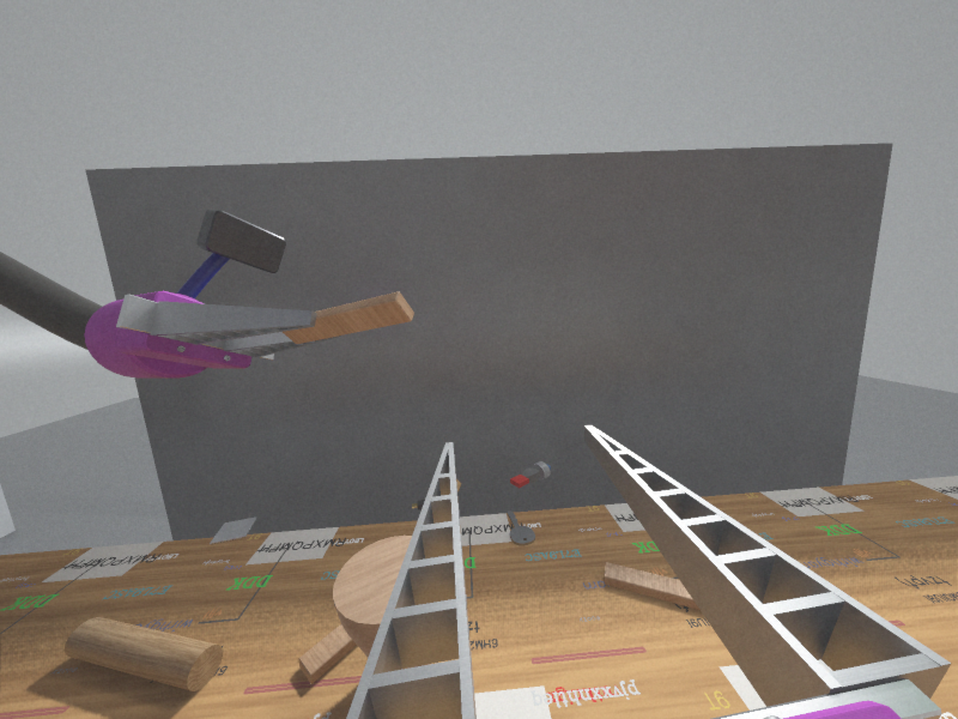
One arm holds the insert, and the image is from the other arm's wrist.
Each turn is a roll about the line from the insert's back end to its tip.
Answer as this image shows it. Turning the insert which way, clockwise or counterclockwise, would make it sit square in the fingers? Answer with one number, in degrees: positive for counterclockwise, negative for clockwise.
+25
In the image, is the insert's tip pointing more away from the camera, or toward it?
Toward
